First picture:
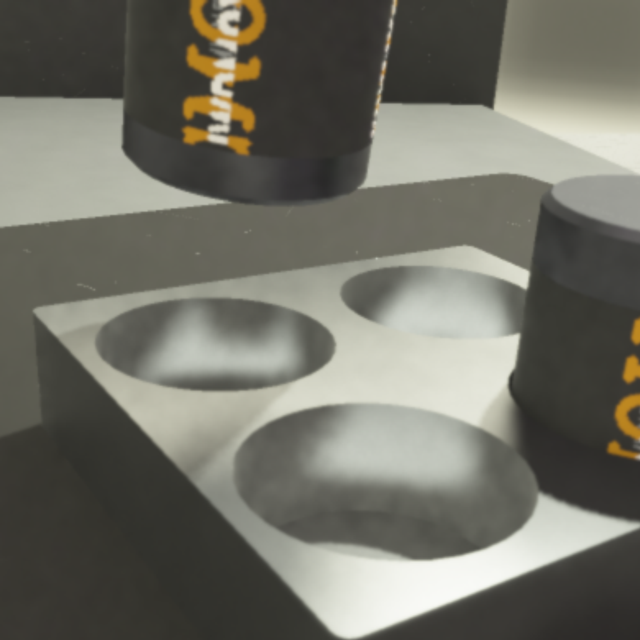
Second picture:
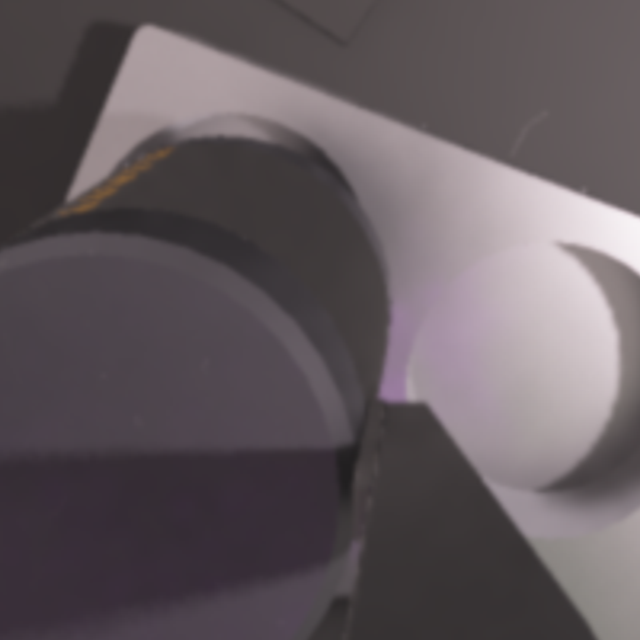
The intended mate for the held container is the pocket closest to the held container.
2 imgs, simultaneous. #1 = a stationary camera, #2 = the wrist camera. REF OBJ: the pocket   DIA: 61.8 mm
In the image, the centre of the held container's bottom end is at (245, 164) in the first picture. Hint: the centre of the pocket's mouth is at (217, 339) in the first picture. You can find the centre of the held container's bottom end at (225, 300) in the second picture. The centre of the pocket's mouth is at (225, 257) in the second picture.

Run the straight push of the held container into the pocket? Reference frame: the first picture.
No. Tilt the held container's rear end 5° left and 5° away from the camera, pivoting on its leading end. Move the held container 6.3 mm left and 5.3 mm toward the camera. Then push it straight in.
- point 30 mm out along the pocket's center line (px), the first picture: (218, 226)
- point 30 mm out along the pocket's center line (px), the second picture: (196, 279)
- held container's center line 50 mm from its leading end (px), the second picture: (155, 405)
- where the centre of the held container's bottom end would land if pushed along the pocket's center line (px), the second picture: (263, 264)
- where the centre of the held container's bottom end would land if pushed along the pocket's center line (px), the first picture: (241, 332)
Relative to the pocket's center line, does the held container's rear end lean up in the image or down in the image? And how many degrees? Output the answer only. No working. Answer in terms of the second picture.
down, 7°
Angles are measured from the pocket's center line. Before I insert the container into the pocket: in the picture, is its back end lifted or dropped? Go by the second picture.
Dropped
